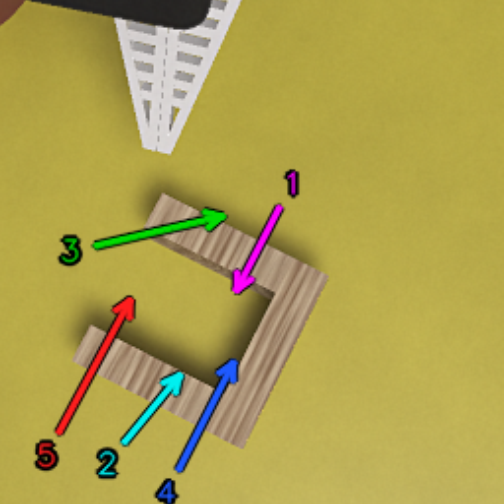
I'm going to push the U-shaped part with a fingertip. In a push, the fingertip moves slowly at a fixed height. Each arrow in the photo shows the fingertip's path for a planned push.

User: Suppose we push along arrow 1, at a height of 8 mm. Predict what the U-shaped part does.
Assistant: It slides along with almost no turn.
